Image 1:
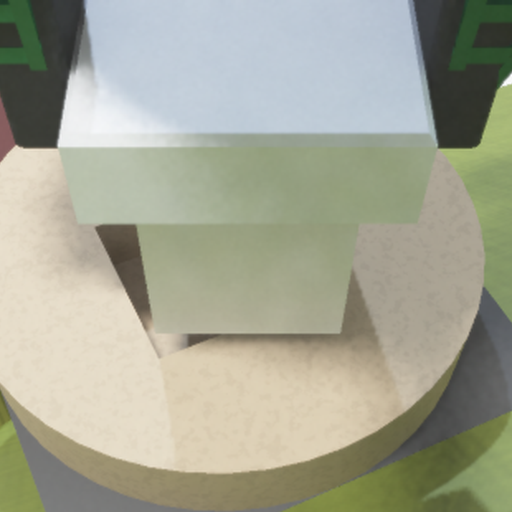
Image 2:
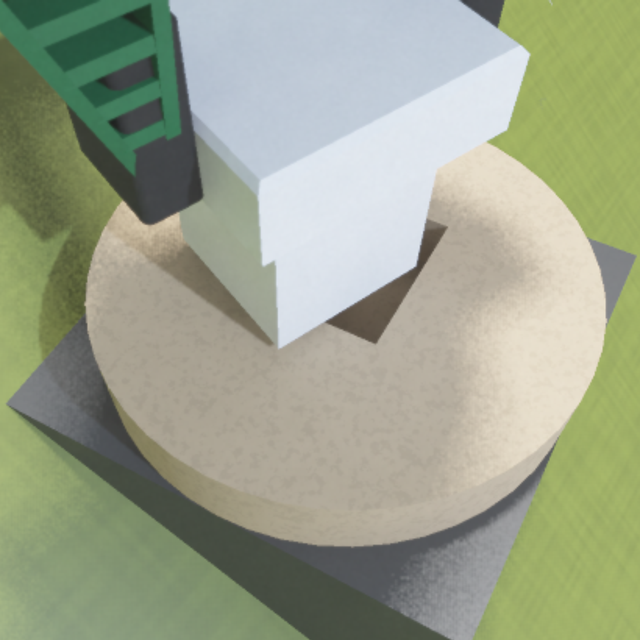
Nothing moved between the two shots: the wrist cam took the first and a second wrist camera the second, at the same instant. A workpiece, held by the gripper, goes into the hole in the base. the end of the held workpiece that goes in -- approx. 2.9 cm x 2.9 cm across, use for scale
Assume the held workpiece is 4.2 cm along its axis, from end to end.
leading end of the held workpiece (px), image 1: (247, 262)
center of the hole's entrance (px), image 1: (208, 259)
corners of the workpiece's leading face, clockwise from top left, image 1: (164, 199), (330, 199), (340, 333), (155, 333)
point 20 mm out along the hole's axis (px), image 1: (200, 168)
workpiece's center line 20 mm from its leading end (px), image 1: (247, 166)
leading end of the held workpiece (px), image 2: (298, 252)
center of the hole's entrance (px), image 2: (336, 251)
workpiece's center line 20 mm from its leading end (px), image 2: (298, 161)
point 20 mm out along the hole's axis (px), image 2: (341, 160)
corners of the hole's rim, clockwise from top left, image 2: (303, 171), (448, 226), (375, 344), (220, 277)
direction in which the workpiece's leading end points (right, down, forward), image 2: [0.00, 0.48, 0.88]
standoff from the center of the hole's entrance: 2 mm
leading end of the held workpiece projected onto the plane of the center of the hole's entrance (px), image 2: (298, 260)
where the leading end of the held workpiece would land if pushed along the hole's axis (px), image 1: (247, 270)
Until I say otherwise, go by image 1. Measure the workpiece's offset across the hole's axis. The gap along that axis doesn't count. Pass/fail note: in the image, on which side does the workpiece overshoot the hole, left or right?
Right
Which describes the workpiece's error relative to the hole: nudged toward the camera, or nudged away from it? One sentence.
It's nudged toward the camera.
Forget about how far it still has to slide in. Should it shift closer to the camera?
No
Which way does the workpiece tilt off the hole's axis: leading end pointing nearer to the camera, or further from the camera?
nearer
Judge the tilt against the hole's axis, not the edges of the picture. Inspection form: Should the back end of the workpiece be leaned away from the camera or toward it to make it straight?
The back end should be leaned 2° toward the camera.
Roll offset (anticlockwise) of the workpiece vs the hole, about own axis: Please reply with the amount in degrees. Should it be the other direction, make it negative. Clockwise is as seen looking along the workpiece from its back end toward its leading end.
-25
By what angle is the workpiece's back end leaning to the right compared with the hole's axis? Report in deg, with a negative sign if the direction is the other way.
1
